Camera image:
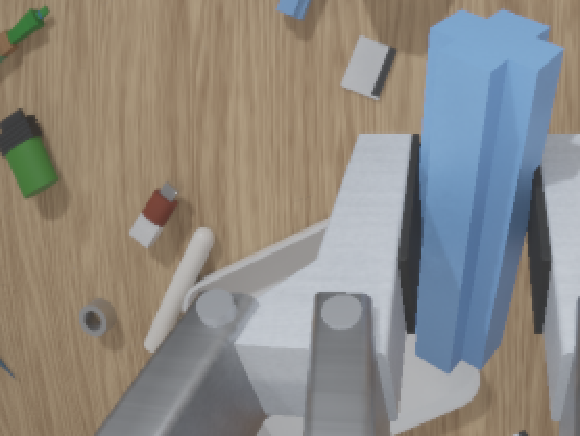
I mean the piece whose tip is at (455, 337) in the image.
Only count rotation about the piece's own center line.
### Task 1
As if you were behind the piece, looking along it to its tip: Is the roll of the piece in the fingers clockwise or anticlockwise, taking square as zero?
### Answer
Clockwise
